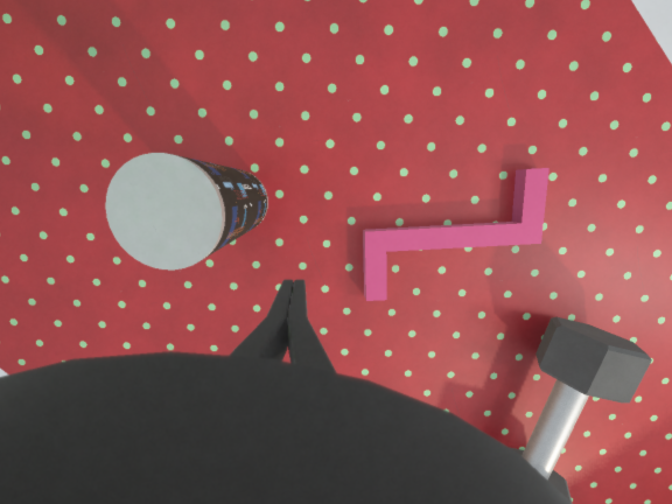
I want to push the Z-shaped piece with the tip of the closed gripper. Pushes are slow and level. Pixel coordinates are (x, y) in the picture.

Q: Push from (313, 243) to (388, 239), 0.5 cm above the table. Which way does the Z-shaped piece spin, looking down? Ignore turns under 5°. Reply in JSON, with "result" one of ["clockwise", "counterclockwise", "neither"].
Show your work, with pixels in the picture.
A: In the picture, it goes mostly right.
The center of mass is at (449, 236).
The push's line passes through the center of mass.
Pushing right, through the center of mass, slides it with almost no turn.
Answer: {"result": "neither"}
